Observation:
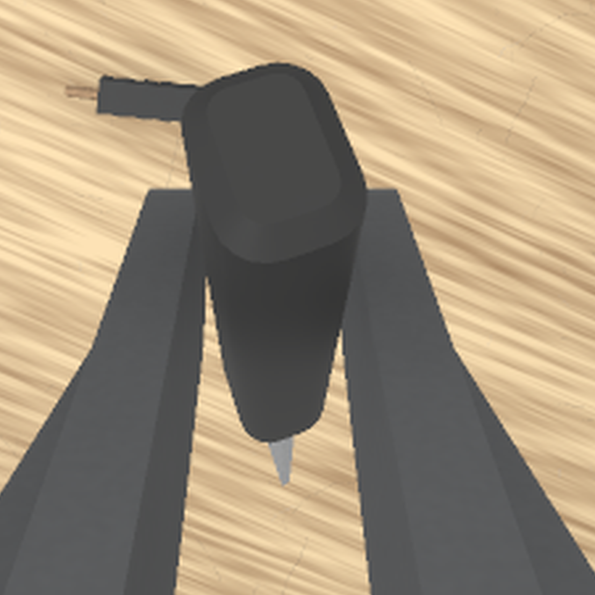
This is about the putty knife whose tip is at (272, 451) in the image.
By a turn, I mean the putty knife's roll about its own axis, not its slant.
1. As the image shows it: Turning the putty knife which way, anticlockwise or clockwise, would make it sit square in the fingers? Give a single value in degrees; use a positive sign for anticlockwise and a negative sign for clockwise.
-19

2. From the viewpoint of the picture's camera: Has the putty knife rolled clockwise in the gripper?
no

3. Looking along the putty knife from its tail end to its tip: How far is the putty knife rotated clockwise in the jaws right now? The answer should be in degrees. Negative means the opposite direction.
-19

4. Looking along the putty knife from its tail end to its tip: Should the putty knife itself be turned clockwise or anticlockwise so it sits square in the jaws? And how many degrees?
clockwise, 19°
